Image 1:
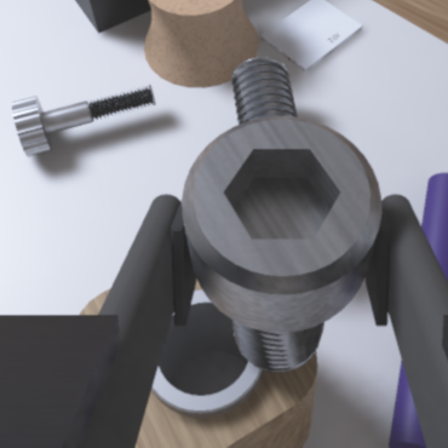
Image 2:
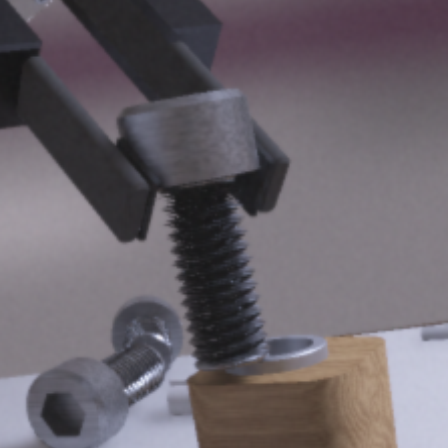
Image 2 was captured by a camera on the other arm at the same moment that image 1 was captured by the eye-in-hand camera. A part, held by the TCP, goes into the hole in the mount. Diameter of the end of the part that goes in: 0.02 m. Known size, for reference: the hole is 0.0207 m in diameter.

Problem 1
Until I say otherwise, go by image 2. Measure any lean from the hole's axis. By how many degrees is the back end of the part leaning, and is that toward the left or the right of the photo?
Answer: 2°, toward the left.

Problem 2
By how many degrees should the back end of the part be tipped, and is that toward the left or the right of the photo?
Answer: 2°, toward the right.

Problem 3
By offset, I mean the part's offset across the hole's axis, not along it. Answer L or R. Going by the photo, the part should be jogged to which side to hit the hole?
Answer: R

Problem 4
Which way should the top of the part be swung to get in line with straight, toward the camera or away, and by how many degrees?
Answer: Toward the camera, 2°

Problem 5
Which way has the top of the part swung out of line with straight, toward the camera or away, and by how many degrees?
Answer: Away from the camera, 2°

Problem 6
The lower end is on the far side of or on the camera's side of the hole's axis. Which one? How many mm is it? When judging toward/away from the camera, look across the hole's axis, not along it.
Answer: 12.4 mm to the camera's side
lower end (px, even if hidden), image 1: (277, 328)
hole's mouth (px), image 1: (203, 347)
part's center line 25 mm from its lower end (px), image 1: (279, 286)
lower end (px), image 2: (232, 361)
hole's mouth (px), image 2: (274, 347)
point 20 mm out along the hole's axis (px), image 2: (262, 270)
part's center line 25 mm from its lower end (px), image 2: (212, 260)
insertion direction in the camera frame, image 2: [0.12, 0.93, 0.34]
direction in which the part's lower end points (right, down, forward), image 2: [0.17, 0.94, 0.31]
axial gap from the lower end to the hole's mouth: 0.6 mm
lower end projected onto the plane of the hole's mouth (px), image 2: (233, 363)
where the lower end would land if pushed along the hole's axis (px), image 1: (277, 330)

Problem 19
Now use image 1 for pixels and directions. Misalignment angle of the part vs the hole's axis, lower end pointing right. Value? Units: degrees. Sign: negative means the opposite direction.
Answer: 0
